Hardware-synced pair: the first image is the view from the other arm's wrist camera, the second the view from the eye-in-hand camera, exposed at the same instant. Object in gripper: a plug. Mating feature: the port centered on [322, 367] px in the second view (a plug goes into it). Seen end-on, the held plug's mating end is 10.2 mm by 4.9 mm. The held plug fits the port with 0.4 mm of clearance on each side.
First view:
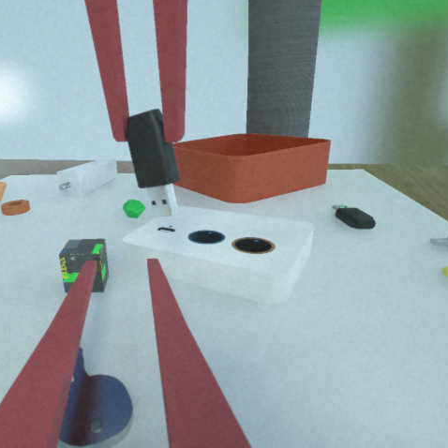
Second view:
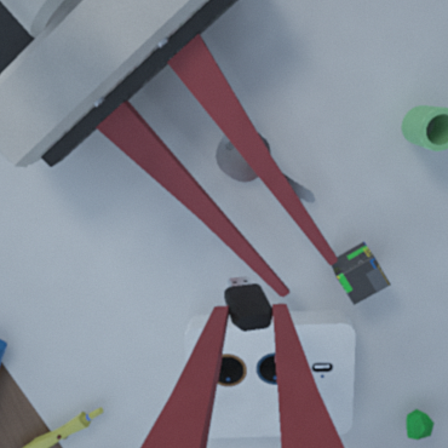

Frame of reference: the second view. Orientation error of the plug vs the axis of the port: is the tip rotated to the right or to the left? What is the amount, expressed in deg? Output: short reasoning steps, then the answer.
Tip at [238, 282]
30 mm back along its center line: [251, 314]
If it were straight, that would be at [234, 315]
The difference has a component of 17.0 px to the right
At about 2.77 px/mm, that's 17.0 / 2.77 = 6.1 mm
Its back end leans asin(6.1 / 30) = 12° that way, so its tip points to the left
=> left, 12°

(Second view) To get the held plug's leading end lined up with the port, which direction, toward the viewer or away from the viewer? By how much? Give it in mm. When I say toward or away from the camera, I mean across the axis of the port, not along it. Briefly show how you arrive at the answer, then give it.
The second view: tip at [238, 282], port at [322, 367]
The first view: tip at [165, 214], port at [166, 229]
Let g be the gap along the axis, d the offset away from the second view's camera, and s the offset to the right in the second view
s ≈ -35.4 mm
In the second view it looks -40.6 mm out along the axis: 0.57 g + 0.81 d + 0.1 s = -40.6
In the first view it looks 5.4 mm out along the axis: 0.93 g + 0.33 d + 0.16 s = 5.4
Solving: g = 37.5 mm, d = -72.1 mm
=> away, 72.1 mm

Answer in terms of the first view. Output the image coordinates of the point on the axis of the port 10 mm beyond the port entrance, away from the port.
[165, 214]

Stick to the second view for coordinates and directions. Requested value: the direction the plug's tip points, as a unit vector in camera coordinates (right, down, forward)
[-0.19, -0.34, 0.92]

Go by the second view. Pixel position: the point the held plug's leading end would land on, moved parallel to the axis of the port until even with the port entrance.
[241, 252]

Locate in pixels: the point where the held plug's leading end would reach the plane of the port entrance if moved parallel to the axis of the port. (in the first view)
[169, 303]

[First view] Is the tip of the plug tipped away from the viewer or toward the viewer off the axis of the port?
toward

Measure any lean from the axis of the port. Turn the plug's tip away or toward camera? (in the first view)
away
